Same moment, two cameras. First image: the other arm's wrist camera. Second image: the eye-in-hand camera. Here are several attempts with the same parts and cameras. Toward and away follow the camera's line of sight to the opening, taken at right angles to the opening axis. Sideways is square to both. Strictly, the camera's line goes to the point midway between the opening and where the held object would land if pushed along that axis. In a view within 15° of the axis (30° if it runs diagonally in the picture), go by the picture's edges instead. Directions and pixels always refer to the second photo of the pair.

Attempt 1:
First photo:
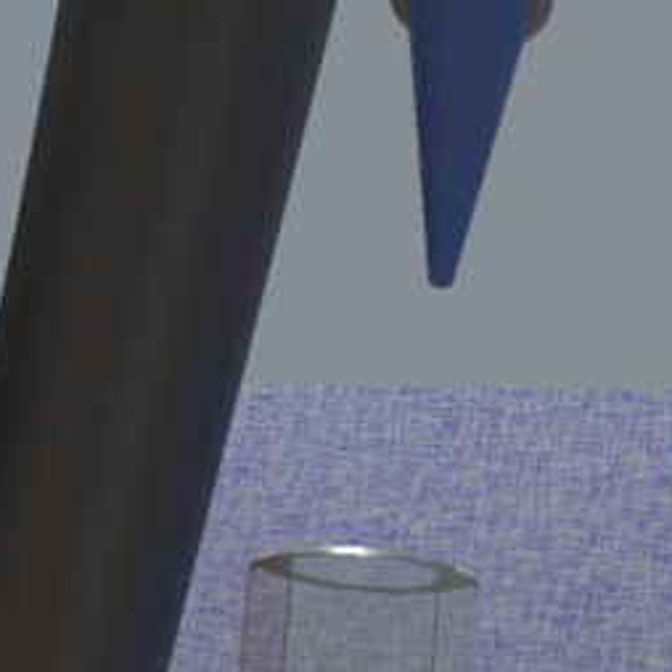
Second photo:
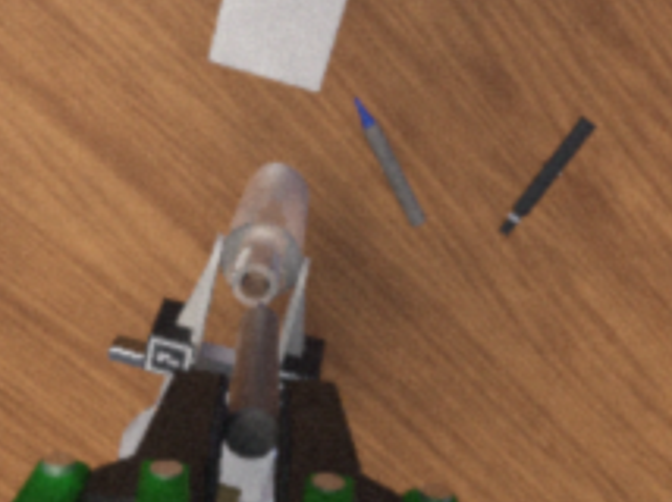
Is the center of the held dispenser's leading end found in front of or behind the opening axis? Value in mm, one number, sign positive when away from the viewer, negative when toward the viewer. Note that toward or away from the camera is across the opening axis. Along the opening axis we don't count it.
-1.8
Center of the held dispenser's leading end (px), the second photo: (261, 304)
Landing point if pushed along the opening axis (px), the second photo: (266, 282)

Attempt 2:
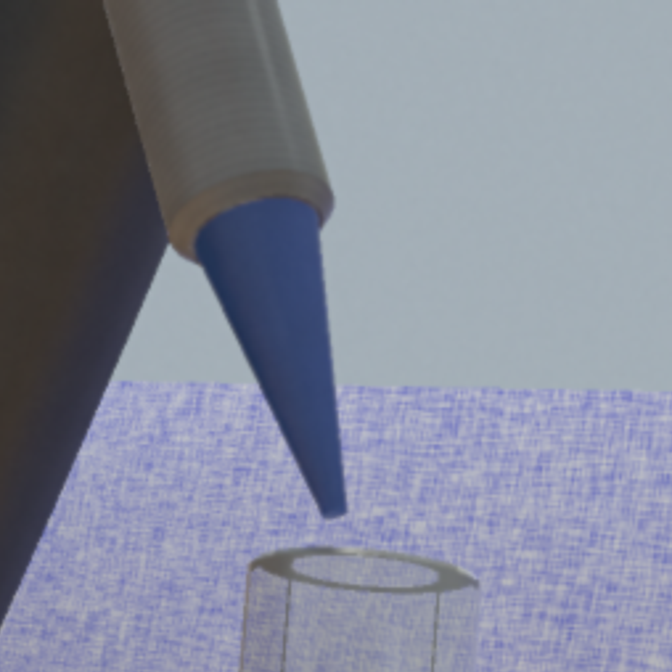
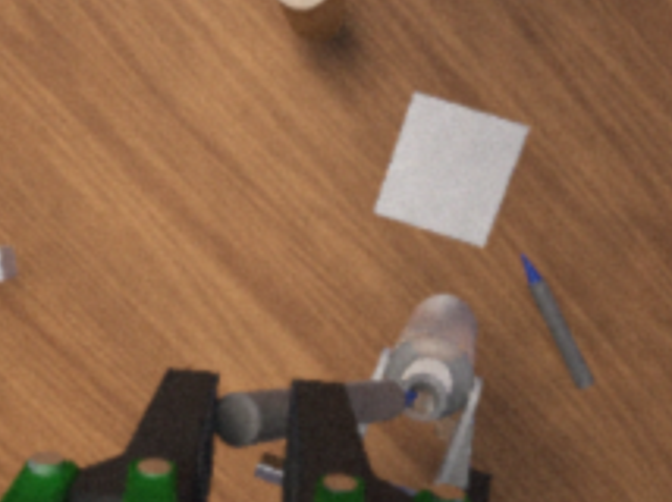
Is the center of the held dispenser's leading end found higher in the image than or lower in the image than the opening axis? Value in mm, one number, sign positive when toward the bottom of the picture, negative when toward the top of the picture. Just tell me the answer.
-1.4
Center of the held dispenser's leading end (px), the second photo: (415, 395)
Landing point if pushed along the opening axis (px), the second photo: (416, 392)

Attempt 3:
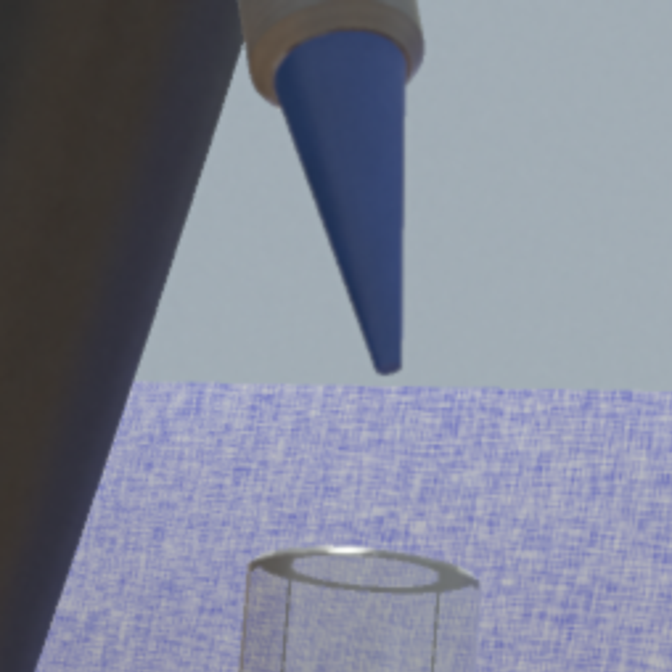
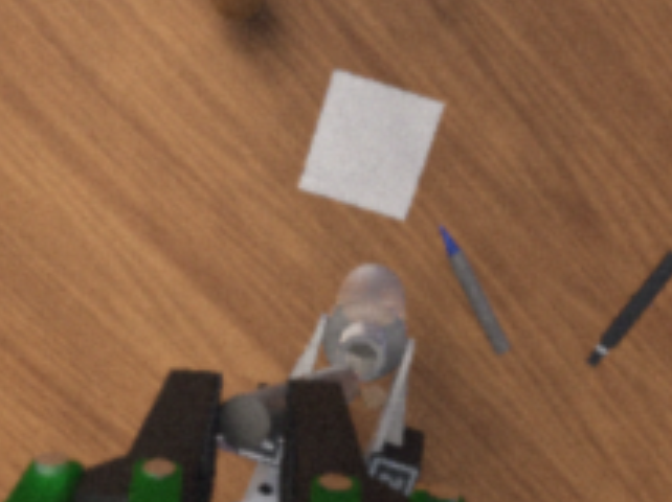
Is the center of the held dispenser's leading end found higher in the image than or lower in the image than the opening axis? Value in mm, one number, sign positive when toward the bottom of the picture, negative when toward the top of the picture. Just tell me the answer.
3.4
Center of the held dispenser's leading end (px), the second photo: (357, 378)
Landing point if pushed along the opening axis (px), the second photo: (359, 369)

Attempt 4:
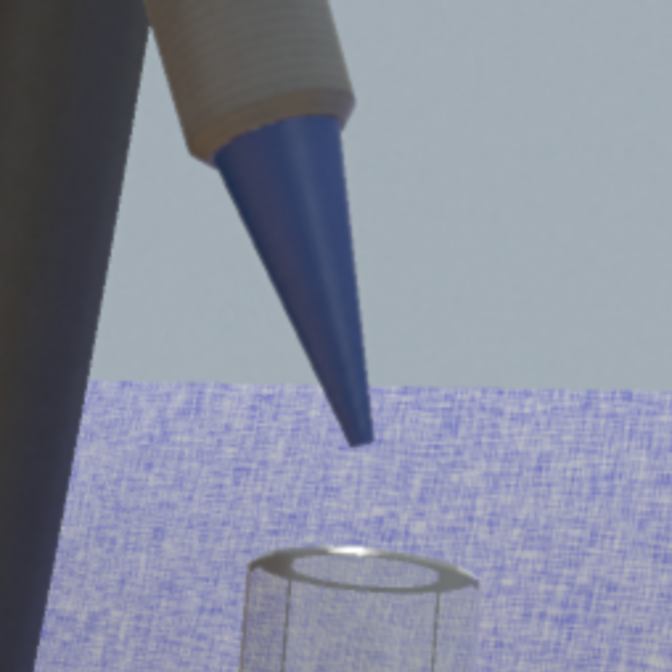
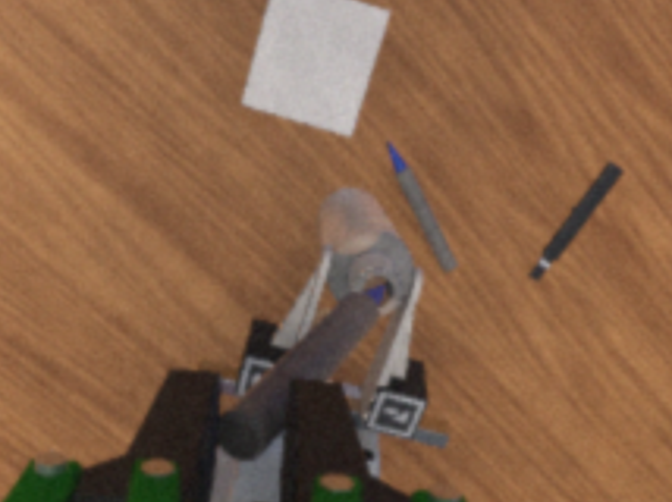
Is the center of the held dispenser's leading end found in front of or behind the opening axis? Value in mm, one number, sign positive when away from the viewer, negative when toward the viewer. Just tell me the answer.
-3.1
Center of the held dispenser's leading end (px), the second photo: (382, 287)
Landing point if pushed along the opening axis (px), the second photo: (378, 280)
